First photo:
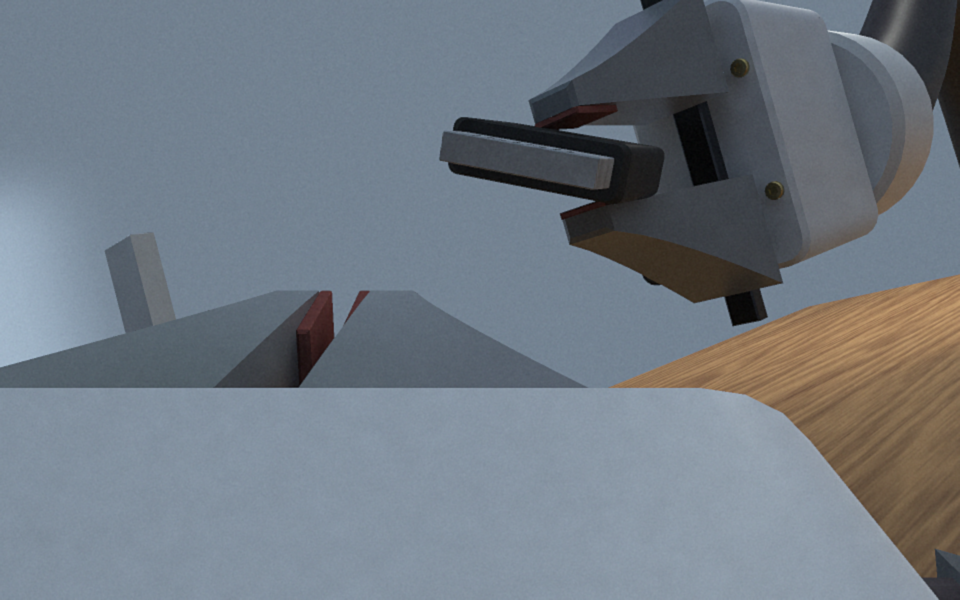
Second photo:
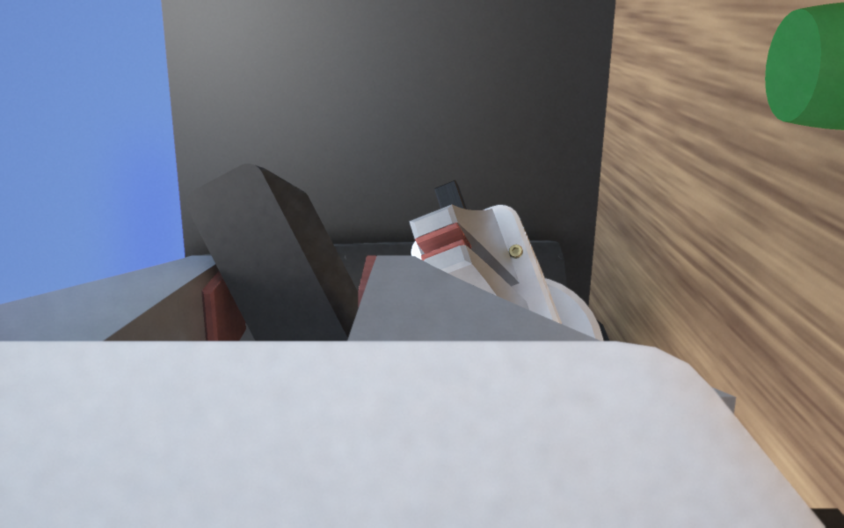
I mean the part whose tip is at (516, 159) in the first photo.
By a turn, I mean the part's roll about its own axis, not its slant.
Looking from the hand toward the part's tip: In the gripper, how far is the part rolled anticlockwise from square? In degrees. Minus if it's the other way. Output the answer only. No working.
+28
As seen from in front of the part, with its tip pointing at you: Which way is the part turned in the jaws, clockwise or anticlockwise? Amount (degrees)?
28° clockwise
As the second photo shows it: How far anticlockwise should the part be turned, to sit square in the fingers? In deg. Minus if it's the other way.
-28
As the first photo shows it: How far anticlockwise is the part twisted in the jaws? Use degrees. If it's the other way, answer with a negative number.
-28
